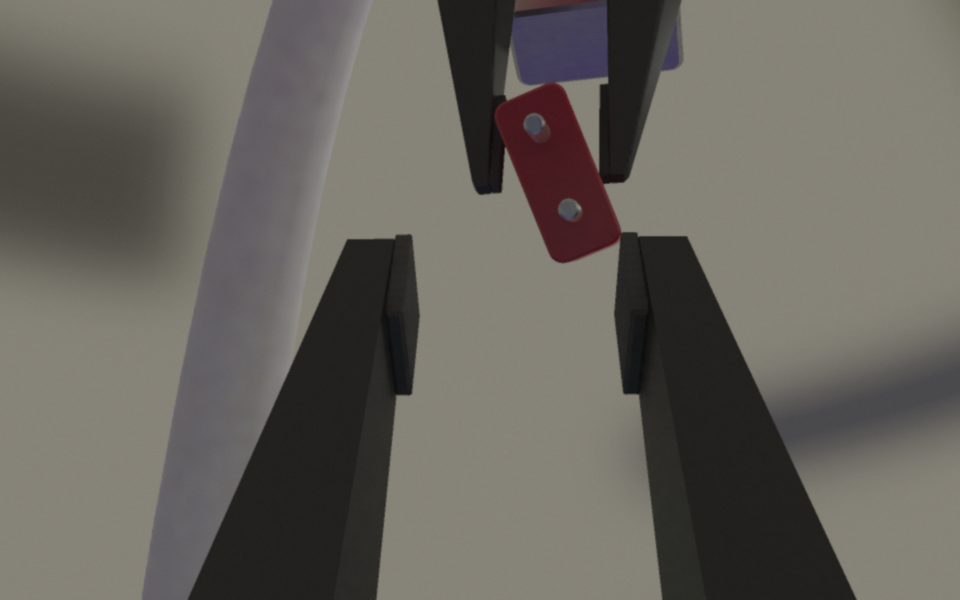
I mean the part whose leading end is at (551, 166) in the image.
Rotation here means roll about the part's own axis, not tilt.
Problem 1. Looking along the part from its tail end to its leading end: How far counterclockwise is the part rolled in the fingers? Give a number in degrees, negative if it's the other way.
-18
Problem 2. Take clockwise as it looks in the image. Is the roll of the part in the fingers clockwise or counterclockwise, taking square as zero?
counterclockwise
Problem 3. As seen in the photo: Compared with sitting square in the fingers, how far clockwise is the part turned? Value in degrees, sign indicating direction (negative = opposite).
-18
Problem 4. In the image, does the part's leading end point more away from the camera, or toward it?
toward
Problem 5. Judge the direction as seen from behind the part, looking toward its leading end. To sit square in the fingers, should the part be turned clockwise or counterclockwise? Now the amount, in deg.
18 deg counterclockwise
